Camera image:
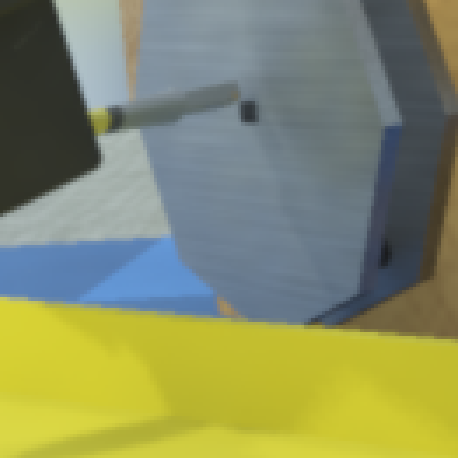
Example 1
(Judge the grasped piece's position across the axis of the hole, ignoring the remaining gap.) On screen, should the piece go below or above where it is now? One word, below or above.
below
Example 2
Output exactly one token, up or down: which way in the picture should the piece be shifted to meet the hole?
down
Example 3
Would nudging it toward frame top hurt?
Yes
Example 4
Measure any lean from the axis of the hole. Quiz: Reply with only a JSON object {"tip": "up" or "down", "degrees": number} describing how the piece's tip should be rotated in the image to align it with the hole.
{"tip": "down", "degrees": 3}
